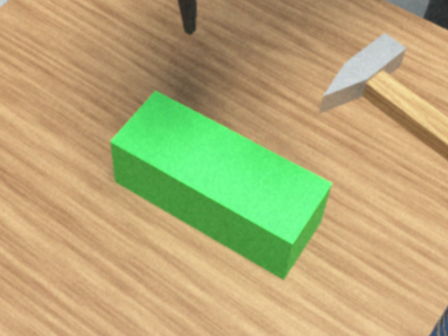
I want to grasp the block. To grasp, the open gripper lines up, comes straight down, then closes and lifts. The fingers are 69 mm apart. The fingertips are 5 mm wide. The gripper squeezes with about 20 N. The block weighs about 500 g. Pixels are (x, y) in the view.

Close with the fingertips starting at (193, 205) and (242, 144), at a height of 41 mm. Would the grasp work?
Yes.
